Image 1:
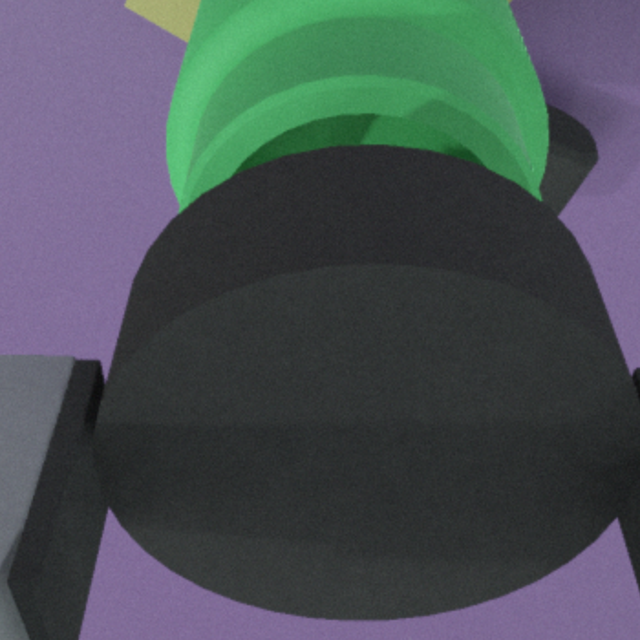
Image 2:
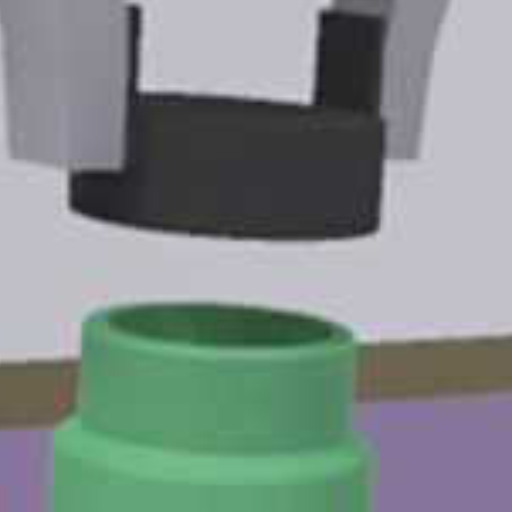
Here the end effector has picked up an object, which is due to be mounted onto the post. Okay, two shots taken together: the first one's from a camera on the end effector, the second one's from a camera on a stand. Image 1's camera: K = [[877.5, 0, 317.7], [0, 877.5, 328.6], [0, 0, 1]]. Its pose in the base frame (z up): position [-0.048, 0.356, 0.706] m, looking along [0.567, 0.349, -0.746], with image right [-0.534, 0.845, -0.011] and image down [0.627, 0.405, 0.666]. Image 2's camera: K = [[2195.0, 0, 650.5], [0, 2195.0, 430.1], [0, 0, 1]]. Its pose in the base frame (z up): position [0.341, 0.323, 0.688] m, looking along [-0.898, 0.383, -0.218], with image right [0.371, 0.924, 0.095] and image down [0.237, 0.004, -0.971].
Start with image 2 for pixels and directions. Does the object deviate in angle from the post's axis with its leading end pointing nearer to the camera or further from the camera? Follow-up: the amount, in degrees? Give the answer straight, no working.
0 degrees
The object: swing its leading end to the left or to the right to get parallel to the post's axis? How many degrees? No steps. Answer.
0 degrees
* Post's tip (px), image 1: (359, 249)
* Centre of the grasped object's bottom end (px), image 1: (361, 349)
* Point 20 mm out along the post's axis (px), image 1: (364, 368)
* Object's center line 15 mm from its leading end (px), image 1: (365, 462)
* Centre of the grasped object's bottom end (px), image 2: (226, 217)
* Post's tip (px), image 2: (221, 325)
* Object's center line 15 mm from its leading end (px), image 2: (231, 120)
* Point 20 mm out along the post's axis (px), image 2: (228, 199)
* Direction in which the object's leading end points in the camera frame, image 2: [-0.10, 0.97, 0.21]
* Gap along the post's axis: 17.2 mm
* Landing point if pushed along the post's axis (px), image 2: (220, 325)
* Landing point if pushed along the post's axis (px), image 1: (357, 249)
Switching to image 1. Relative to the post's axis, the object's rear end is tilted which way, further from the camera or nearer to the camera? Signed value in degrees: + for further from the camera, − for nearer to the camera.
0
